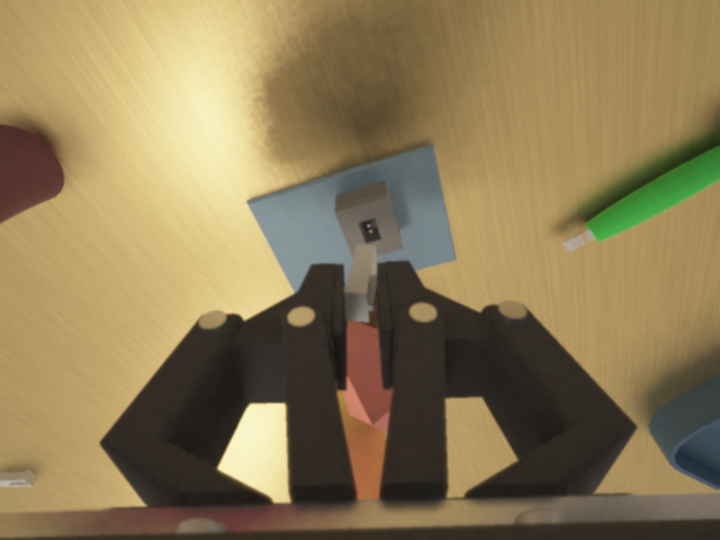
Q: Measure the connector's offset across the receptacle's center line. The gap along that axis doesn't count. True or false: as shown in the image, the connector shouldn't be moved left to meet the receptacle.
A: True
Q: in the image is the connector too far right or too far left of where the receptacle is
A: too far left
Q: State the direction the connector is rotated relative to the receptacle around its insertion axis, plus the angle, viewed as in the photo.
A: clockwise, 14°
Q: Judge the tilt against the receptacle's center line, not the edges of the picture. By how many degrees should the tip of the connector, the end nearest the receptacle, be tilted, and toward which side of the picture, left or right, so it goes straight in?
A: 10° to the left
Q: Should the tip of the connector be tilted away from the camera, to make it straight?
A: Yes
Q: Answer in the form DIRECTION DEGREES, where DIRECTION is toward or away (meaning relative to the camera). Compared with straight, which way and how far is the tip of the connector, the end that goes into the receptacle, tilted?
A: toward 3
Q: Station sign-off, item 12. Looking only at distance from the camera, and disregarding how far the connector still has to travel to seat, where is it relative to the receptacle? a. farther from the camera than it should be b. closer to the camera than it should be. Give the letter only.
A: b
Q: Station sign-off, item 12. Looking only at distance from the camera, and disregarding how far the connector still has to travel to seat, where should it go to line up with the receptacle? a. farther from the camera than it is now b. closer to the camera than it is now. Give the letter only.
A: a
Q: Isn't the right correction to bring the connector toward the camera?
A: No
